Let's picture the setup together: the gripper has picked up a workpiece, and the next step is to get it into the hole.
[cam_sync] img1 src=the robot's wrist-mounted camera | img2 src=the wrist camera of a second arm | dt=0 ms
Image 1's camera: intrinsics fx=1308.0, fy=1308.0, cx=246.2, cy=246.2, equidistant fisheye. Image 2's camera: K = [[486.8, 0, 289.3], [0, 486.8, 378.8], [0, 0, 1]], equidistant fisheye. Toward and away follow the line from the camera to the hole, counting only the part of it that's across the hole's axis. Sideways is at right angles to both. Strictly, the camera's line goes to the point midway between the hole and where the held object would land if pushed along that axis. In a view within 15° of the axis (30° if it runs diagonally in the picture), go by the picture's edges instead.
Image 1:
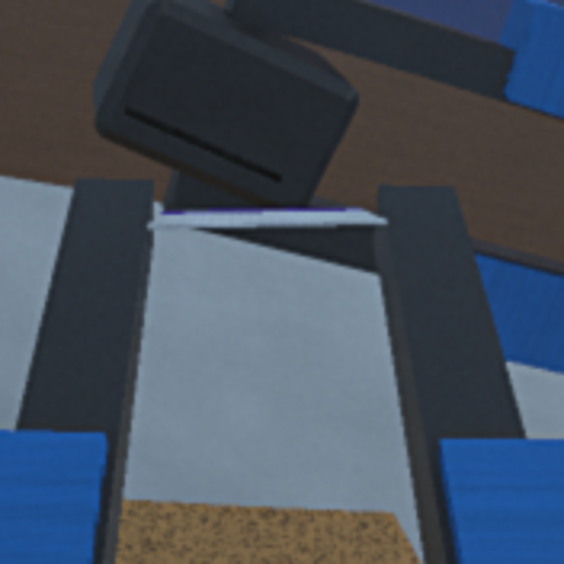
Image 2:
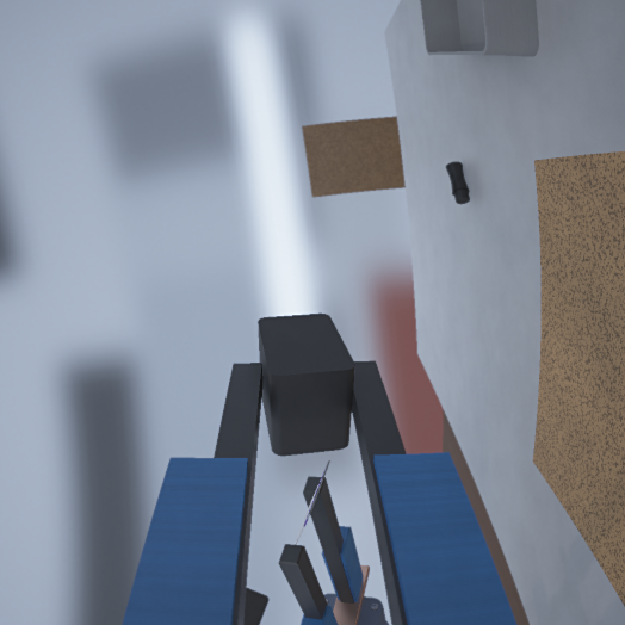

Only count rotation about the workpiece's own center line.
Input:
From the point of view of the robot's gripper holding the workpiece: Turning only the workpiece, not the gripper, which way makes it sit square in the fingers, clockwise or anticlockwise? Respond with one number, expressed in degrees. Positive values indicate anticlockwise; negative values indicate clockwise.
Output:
-2

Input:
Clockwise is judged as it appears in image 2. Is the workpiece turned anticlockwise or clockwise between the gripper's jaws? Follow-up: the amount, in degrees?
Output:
clockwise, 2°

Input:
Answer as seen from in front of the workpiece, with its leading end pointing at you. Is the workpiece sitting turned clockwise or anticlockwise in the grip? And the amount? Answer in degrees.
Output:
clockwise, 2°
